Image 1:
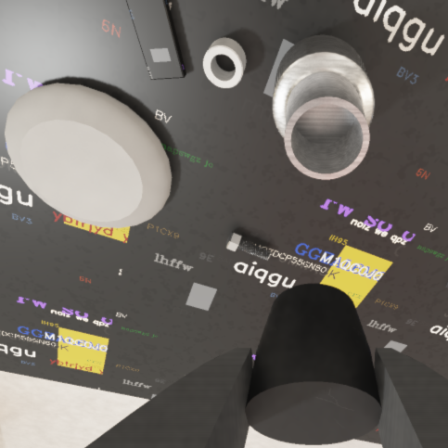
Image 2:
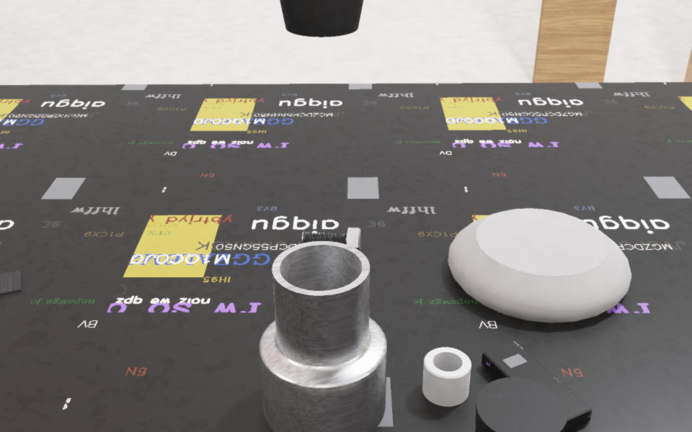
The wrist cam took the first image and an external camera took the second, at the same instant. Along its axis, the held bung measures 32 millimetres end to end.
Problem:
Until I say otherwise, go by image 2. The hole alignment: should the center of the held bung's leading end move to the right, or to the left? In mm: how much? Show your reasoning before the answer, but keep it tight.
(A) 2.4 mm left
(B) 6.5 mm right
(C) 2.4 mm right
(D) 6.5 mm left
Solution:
Leading end at (322, 27), hole at (321, 266)
Gap along the axis ≈ 88.5 mm
Pushed straight in, it lands at (326, 246)
Its miss has a component of 6.1 px to the right
Scale that way ≈ 2.56 px/mm
Offset = 6.1 / 2.56 = 2.4 mm
Answer: A
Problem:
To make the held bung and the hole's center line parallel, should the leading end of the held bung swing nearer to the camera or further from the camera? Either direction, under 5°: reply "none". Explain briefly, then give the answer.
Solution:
If it were straight, the held bung would be seen about 74° from end-on
It's seen about 75° from end-on
Its rear end leans 75 - 74 = 1° further from the camera, so its leading end points nearer to the camera
Answer: none
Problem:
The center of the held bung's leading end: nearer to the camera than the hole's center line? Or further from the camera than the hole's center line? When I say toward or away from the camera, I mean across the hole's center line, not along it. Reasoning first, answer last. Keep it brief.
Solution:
Image 2: leading end at (322, 27), hole at (321, 266)
Image 1: leading end at (313, 312), hole at (326, 141)
Let g be the gap along the axis, d the offset away from image 2's camera, and s the offset to the right in image 2
s ≈ 2.4 mm
In image 2 it looks 81.7 mm out along the axis: 0.83 g + 0.55 d = 81.7
In image 1 it looks 47.1 mm out along the axis: 0.41 g + 0.79 d - 0.46 s = 47.1
Solving: g = 88.4 mm, d = 15.1 mm
Answer: Further
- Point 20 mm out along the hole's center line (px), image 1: (329, 163)
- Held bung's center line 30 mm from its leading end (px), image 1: (313, 407)
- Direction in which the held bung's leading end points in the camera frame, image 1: [0.00, -0.70, 0.71]
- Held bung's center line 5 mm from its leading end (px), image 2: (321, 12)
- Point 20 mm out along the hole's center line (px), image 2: (319, 221)
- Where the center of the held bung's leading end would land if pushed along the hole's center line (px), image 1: (309, 167)
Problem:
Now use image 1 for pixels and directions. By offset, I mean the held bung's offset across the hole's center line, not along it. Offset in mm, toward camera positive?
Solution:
-12.0 mm
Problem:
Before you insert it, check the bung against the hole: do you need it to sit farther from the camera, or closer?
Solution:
Closer
